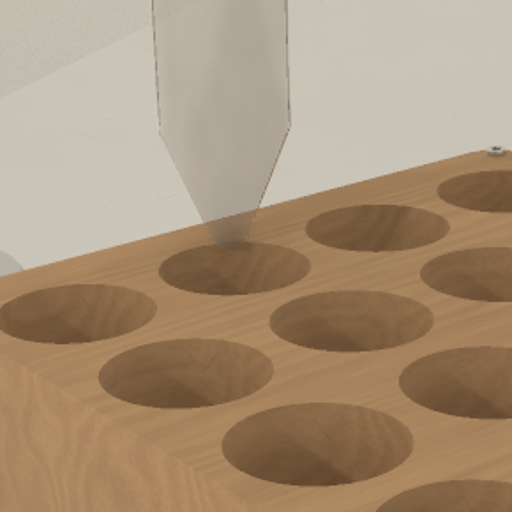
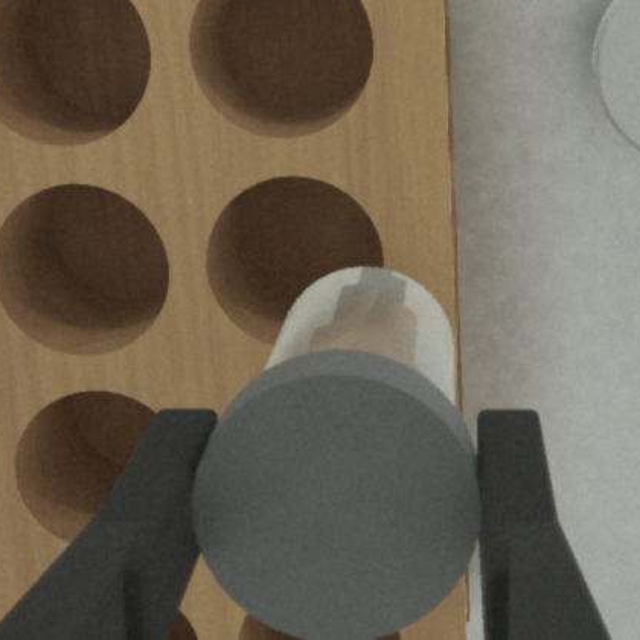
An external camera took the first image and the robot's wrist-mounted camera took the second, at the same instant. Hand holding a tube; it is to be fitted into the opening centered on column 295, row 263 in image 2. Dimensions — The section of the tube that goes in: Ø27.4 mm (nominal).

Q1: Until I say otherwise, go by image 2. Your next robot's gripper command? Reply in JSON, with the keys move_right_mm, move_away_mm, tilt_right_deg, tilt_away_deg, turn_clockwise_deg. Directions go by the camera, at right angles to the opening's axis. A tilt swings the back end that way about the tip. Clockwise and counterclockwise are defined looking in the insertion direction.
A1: {"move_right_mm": -15.6, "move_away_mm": -3.2, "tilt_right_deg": 0, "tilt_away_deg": 0, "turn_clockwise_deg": 0}
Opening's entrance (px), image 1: (234, 267)
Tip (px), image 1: (229, 241)
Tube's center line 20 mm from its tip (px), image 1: (225, 149)
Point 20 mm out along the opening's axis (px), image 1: (230, 172)
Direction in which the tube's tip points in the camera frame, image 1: [0.03, 0.90, 0.42]
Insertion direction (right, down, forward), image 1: [0.03, 0.90, 0.42]
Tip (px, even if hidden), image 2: (375, 307)
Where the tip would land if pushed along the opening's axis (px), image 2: (375, 307)
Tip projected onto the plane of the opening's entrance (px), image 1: (229, 241)
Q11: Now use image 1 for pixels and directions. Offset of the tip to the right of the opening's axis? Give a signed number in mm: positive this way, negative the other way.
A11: -0.9
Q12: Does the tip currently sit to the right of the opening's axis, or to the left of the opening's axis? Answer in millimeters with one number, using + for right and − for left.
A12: -0.9
